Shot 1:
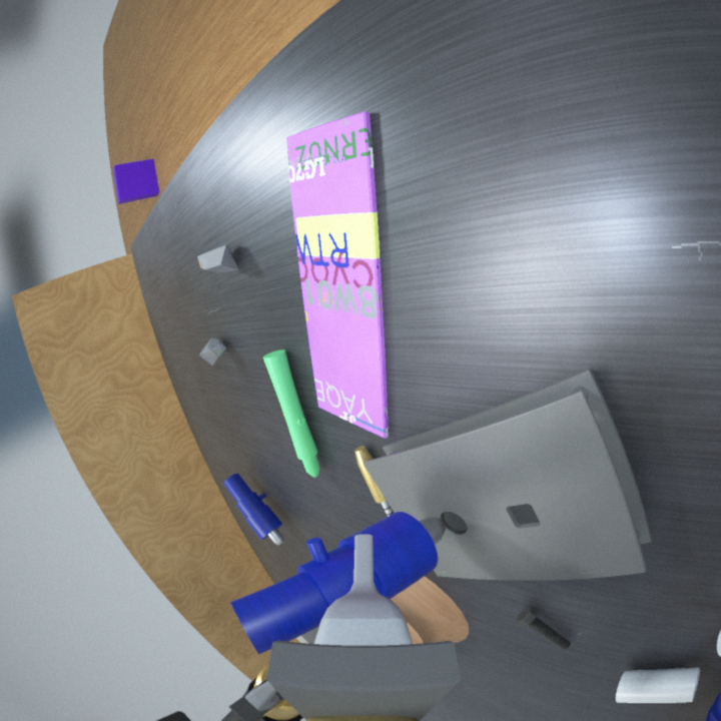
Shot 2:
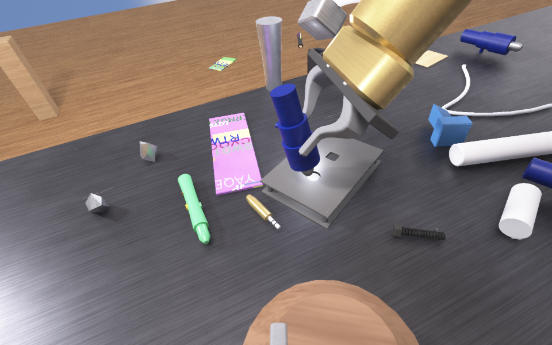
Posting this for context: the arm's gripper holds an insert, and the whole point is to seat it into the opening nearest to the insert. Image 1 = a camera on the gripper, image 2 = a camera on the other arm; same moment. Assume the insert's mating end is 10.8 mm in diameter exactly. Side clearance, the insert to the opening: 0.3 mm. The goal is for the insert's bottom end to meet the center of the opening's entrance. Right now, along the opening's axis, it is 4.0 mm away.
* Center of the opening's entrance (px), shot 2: (313, 175)
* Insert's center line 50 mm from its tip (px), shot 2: (293, 123)
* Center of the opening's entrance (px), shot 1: (453, 523)
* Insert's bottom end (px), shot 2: (308, 173)
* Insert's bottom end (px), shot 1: (438, 525)
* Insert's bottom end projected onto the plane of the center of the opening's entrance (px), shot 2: (308, 176)
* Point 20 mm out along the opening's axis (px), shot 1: (423, 559)

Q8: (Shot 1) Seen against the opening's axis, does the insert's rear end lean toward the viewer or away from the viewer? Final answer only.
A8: Toward

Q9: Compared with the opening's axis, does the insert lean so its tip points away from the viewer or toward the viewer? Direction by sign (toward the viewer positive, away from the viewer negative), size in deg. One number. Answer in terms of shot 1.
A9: -2.3
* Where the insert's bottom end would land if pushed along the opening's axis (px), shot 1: (444, 518)

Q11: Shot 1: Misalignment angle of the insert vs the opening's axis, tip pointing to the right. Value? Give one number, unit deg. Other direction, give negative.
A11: 13.7

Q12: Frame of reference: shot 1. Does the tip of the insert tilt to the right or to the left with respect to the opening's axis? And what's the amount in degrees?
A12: Right, 13.7 deg
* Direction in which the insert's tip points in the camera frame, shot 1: [0.81, -0.20, 0.55]

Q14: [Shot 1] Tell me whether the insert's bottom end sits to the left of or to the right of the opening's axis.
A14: Left

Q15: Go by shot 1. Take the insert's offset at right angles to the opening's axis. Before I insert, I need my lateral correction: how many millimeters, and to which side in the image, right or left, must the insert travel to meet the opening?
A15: 4 mm, right
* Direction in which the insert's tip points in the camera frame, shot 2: [0.30, 0.74, 0.61]

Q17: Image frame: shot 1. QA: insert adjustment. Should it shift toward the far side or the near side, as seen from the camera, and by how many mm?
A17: Near side, 1 mm

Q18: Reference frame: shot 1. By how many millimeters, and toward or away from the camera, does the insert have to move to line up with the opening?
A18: 1 mm toward the camera.
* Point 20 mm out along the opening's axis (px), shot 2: (313, 158)

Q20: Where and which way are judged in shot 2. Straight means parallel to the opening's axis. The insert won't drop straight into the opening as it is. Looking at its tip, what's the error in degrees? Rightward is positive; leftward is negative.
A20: +13.7°

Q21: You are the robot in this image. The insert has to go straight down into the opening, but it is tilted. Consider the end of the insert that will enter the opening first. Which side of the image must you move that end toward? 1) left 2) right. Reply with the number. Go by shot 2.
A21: 1
